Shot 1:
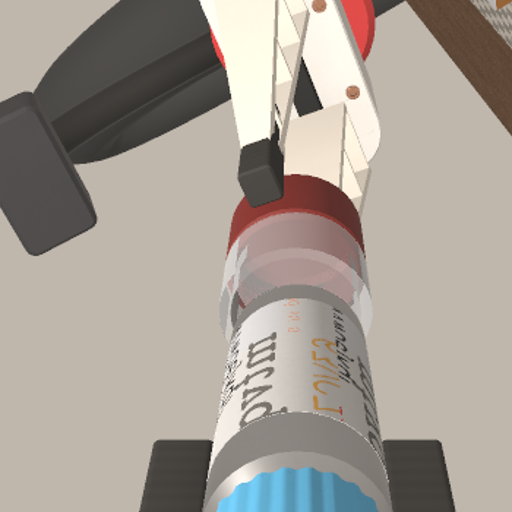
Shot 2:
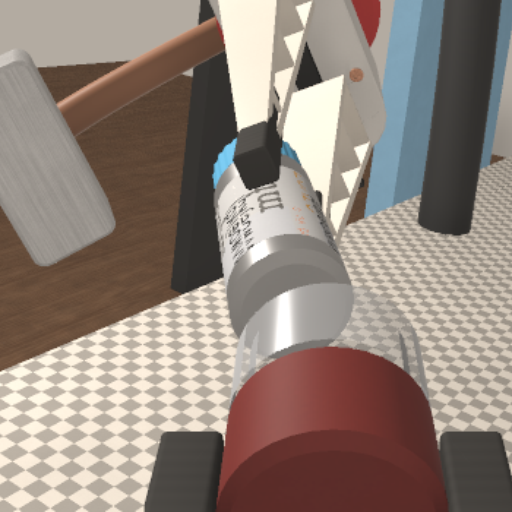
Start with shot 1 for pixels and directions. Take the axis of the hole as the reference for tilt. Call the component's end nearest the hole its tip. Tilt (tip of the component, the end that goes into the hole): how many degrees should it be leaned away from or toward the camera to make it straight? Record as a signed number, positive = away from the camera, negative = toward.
-10°

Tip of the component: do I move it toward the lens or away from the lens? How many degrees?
Toward the lens, 10°

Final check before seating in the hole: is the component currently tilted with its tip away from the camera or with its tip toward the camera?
It is tilted with its tip 10° away from the camera.

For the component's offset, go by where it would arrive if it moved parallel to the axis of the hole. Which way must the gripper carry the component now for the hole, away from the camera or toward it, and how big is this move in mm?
Away from the camera, 7 mm.

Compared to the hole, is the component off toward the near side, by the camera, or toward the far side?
Toward the near side, 7 mm.

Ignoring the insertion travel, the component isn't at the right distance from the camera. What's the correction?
Move it farther from the camera.
